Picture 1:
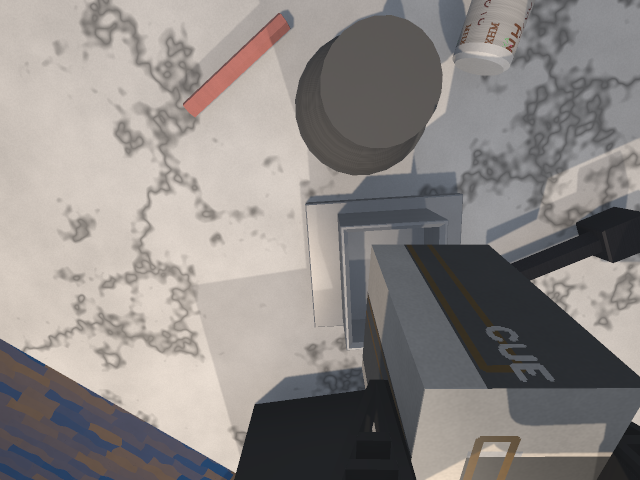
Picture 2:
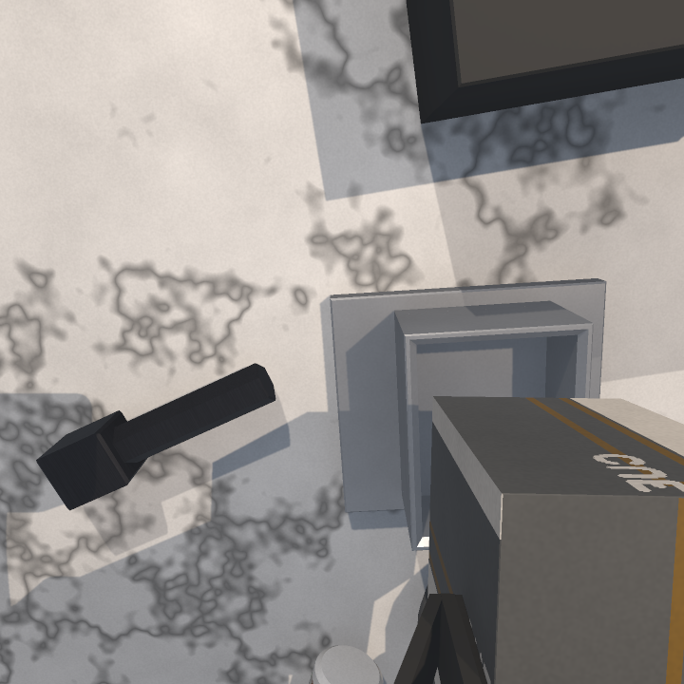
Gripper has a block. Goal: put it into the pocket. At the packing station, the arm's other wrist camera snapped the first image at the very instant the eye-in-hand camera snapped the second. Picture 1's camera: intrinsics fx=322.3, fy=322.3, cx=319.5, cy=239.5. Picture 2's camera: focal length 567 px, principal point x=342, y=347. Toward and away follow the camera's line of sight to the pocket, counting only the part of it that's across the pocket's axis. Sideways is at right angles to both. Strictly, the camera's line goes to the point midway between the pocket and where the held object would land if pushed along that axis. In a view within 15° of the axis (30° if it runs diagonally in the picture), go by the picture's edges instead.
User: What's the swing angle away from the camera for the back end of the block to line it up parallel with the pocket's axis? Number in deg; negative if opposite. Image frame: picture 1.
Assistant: -9

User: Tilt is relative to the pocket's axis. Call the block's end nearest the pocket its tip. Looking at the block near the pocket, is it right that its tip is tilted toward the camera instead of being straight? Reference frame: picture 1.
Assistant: Yes

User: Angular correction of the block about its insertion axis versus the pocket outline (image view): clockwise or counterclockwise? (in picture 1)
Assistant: counterclockwise

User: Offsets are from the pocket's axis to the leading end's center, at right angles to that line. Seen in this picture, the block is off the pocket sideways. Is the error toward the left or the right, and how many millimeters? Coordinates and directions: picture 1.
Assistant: Toward the right, 4.5 mm

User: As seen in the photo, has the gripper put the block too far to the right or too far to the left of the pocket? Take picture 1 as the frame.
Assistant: It has put it too far to the right.

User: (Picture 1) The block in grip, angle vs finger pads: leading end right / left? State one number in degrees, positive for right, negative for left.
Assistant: -1

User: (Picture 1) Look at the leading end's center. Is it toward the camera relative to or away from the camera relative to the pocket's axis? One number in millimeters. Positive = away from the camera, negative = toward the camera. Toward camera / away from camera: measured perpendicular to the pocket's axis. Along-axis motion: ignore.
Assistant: -2.8
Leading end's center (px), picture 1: x=419, y=311
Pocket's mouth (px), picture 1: x=394, y=289
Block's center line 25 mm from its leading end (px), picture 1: x=441, y=359
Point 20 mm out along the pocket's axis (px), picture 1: x=404, y=308
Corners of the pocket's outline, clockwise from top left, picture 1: x=348, y=233, x=441, y=227, x=437, y=340, x=352, y=344
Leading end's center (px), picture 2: x=521, y=522
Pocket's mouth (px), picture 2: x=497, y=444
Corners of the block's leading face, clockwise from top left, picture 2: x=432, y=396, x=621, y=398, x=606, y=643, x=426, y=639
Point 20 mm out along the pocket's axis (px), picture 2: x=518, y=478
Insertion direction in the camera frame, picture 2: [0.01, -0.26, 0.97]
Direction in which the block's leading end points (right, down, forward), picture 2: [0.03, -0.10, 0.99]
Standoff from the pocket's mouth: 31.7 mm
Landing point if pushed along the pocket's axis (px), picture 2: x=487, y=459
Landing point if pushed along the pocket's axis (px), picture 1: x=400, y=280

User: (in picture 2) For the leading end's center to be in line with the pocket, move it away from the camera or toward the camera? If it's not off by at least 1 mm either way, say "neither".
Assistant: Toward

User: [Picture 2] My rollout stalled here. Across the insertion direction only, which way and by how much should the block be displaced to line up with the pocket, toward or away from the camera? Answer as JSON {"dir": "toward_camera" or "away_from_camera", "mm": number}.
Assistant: {"dir": "toward_camera", "mm": 2.8}
